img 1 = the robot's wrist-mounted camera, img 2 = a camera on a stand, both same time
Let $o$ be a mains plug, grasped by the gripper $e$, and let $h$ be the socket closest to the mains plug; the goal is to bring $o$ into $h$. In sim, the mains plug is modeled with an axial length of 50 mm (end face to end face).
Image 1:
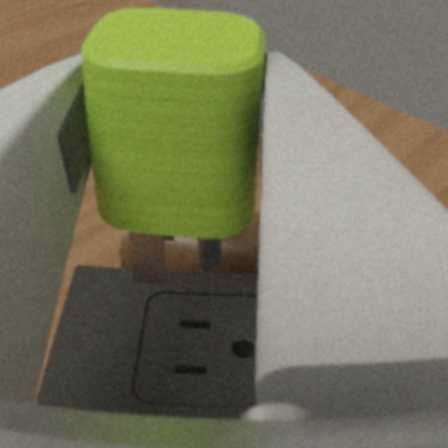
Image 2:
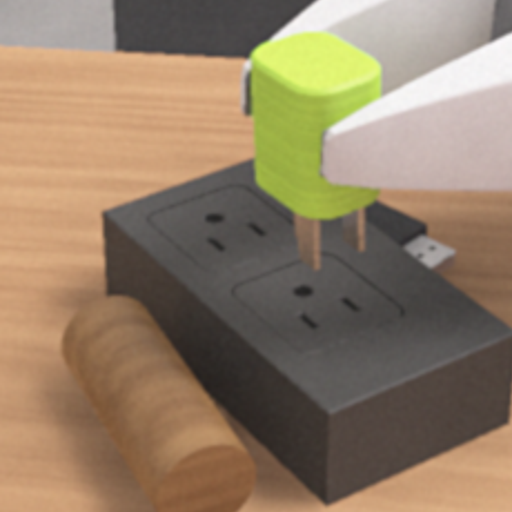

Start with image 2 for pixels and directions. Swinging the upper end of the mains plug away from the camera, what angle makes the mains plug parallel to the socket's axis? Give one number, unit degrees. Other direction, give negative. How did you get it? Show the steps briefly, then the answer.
Tip at (318, 246)
30 mm back along its center line: (316, 136)
If it were straight, that would be at (321, 137)
The difference has a component of 1.0 px further from the camera
At about 2.21 px/mm, that's 1.0 / 2.21 = 0.5 mm
Its upper end leans asin(0.5 / 30) = 1° that way, so its tip points nearer to the camera
Answer: -1

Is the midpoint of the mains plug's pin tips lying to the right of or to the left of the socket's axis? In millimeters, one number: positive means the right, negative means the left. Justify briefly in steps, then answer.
Tip at (318, 246), socket at (316, 301)
Gap along the axis ≈ 22.1 mm
Pushed straight in, it lands at (317, 321)
Its miss has a component of 1.0 px to the right
Scale that way ≈ 4.1 px/mm
Offset = 1.0 / 4.1 = 0.2 mm
Answer: +0.2

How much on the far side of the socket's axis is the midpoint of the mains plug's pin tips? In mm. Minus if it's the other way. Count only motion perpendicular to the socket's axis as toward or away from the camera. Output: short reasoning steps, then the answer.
Image 2: tip at (318, 246), socket at (316, 301)
Image 1: tip at (180, 261), socket at (216, 346)
Let g be the gap along the axis, d the offset away from image 2's camera, and s the offset to the right in image 2
s ≈ 0.2 mm
In image 2 it looks 13.1 mm out along the axis: 0.81 g + 0.58 d = 13.1
In image 1 it looks 17.6 mm out along the axis: 0.6 g - 0.54 d - 0.59 s = 17.6
Solving: g = 22.1 mm, d = -8.3 mm
Answer: -8.3
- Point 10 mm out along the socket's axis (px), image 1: (214, 318)
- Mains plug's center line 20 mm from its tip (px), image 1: (177, 183)
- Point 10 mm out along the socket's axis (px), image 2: (317, 268)
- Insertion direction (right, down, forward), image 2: [0.05, 0.84, 0.54]
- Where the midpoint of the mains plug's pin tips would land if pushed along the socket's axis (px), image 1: (187, 328)
